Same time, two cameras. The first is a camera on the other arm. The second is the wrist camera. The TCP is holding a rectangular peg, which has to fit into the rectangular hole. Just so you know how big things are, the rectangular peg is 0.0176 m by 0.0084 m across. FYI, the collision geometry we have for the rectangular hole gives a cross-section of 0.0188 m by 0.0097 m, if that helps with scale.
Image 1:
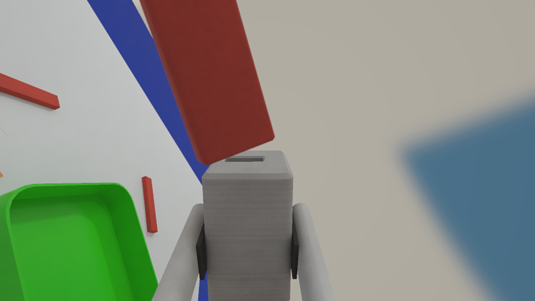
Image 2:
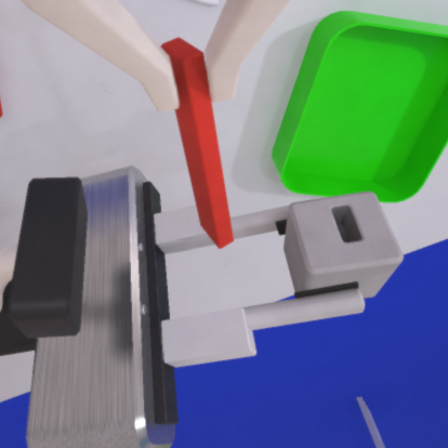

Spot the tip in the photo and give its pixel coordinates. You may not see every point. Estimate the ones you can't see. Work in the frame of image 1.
(237, 150)

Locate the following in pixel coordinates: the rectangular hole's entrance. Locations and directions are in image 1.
(244, 158)

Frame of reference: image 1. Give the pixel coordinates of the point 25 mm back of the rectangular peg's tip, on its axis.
(201, 39)

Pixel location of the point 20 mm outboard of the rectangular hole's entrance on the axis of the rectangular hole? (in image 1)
(243, 117)

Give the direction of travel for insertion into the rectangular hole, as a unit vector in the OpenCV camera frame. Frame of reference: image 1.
[0.00, 0.98, 0.22]

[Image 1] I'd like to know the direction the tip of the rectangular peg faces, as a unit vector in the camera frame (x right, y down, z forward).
[0.28, 0.93, 0.22]

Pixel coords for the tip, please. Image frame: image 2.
(216, 233)

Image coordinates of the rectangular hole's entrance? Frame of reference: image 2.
(346, 222)

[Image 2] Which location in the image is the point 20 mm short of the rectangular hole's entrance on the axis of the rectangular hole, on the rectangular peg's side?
(353, 205)

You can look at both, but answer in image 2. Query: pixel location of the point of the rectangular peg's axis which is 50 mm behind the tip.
(201, 154)

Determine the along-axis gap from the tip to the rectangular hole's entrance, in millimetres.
18 mm

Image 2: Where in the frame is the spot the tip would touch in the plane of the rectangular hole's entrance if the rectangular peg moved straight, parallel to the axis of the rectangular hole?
(219, 247)

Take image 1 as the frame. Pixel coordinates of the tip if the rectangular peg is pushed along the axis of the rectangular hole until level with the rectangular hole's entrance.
(238, 223)

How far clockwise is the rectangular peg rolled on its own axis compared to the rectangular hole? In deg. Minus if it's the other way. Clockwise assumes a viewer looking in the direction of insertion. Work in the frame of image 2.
-25.5

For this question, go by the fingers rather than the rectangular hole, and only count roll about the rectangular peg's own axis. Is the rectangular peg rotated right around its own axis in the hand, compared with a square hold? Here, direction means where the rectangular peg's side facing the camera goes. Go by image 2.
yes

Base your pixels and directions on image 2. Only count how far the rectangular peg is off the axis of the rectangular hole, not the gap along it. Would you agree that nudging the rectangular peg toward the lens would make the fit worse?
Yes

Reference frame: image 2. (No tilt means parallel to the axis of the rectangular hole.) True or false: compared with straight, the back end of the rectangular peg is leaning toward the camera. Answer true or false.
false

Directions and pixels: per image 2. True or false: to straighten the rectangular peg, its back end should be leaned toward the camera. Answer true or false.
true

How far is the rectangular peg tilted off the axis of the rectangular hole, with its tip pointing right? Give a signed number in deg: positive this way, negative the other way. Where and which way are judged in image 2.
6.2

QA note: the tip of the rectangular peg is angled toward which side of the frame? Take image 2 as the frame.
Right
